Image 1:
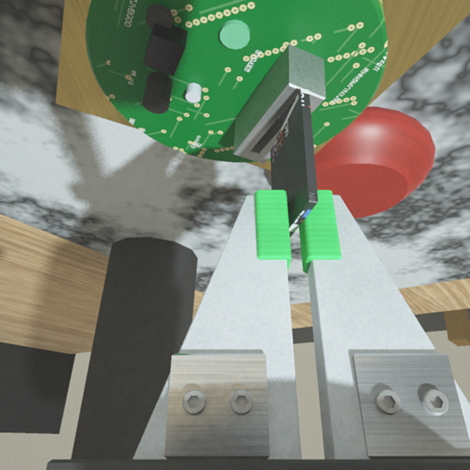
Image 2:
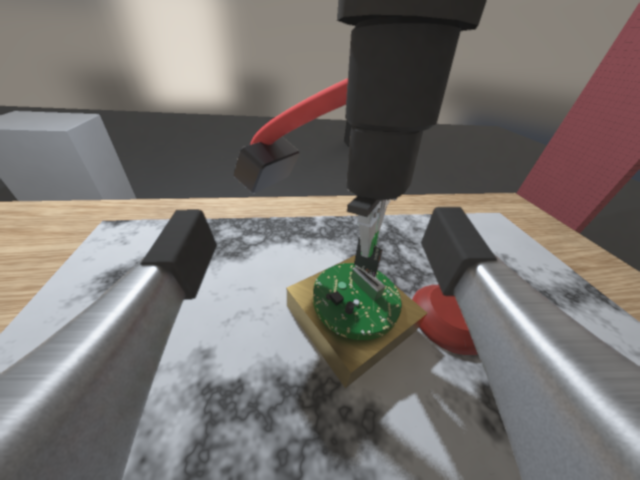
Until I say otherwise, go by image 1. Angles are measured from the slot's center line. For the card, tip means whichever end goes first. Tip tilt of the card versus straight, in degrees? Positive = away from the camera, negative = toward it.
+2°

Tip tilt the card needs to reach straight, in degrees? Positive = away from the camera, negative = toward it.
-2°

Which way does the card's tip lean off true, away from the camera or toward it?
Away

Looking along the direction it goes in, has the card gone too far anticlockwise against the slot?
Yes

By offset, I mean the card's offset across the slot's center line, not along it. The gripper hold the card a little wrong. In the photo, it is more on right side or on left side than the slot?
Right side

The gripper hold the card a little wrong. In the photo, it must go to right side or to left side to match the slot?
Left side

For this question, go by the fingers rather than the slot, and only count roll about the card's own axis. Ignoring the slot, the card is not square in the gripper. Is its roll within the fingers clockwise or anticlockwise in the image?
Clockwise

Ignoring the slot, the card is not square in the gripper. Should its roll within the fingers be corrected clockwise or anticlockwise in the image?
Anticlockwise

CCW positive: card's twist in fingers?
-13°

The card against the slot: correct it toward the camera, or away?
away

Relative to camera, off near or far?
Near

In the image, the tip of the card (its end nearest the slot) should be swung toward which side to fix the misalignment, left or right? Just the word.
right

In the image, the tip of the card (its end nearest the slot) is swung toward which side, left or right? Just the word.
left
